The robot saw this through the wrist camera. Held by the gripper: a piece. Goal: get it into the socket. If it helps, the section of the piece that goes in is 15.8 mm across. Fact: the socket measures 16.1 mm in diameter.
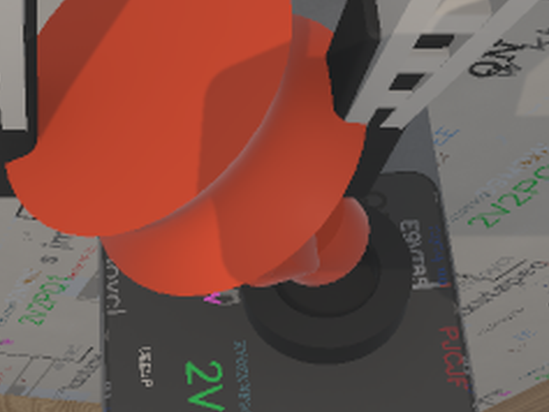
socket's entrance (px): (325, 269)
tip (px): (323, 240)
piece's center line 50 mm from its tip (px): (146, 88)
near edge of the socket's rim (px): (322, 315)
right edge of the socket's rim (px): (377, 271)
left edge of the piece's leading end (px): (280, 247)
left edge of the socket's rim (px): (273, 266)
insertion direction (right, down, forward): [0.20, 0.40, 0.89]
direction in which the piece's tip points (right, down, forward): [0.62, 0.35, 0.70]
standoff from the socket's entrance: 4 mm
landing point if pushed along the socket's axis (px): (322, 250)
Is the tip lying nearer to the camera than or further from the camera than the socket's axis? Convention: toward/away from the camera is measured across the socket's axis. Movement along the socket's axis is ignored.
further
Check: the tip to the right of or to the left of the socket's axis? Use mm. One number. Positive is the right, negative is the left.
-1
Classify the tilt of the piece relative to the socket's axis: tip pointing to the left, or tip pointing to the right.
right
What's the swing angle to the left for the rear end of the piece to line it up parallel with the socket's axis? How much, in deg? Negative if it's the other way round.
-26.5
